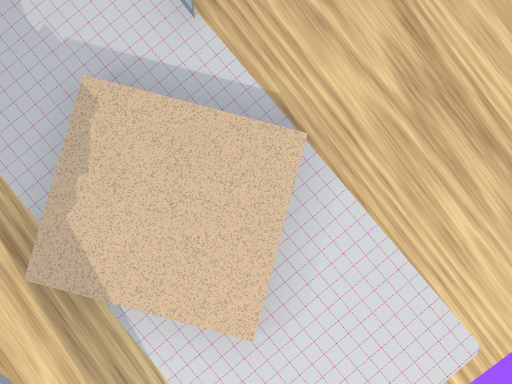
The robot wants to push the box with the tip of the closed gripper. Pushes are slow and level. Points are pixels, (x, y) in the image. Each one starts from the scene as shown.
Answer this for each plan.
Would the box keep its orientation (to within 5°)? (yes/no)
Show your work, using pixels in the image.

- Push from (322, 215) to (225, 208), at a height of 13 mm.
Center of mass: (169, 206)
Looking along the push, its line passes 3 mm right of the center of mass.
That leaves almost no lever to turn it.
Answer: yes

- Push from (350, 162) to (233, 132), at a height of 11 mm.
Center of mass: (169, 206)
Looking along the push, its line passes 72 mm right of the center of mass.
Pushing on the right turns it counterclockwise.
Answer: no

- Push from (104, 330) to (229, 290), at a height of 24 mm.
Center of mass: (169, 206)
Looking along the push, its line passes 77 mm right of the center of mass.
Pushing on the right turns it counterclockwise.
Answer: no
